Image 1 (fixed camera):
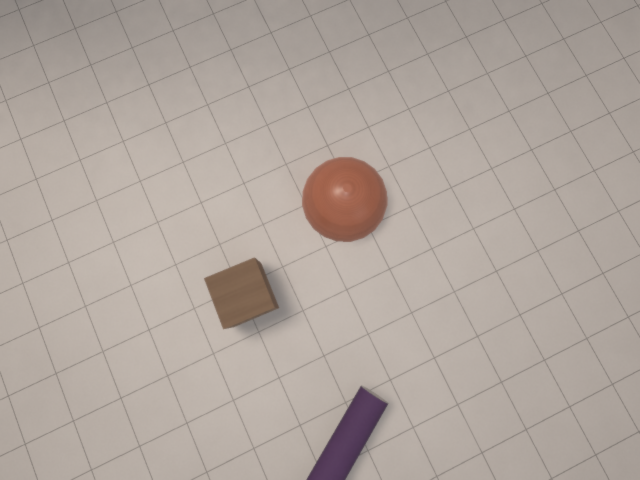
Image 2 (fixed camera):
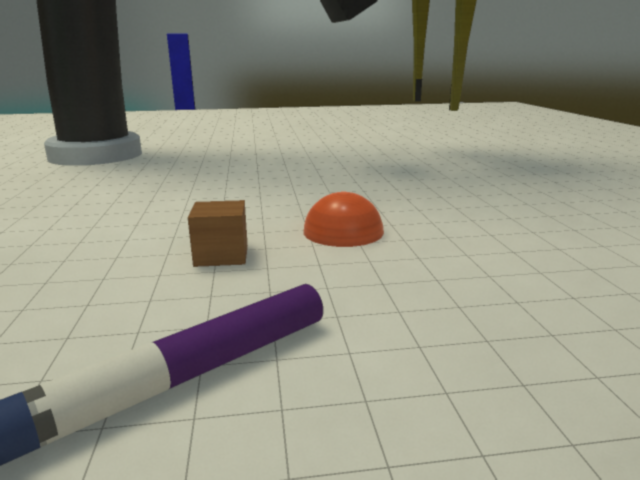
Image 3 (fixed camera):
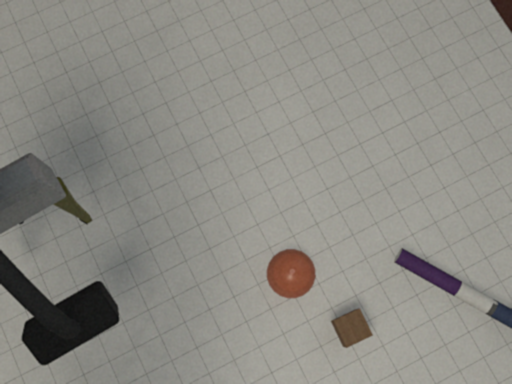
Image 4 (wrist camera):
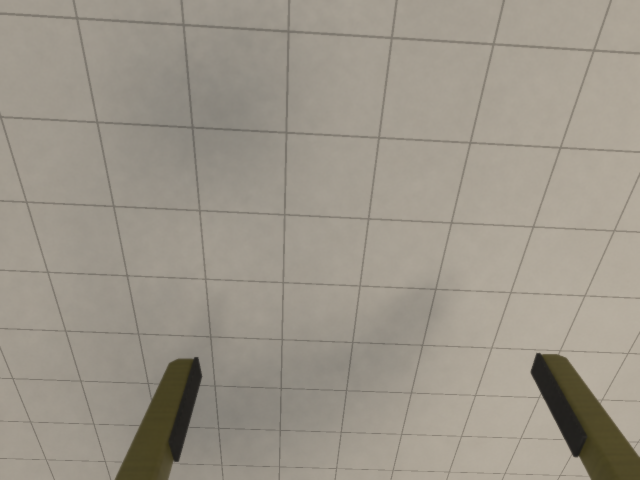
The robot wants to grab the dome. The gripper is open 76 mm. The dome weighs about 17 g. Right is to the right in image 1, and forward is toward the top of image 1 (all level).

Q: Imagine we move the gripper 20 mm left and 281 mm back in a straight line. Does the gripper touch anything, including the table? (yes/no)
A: no
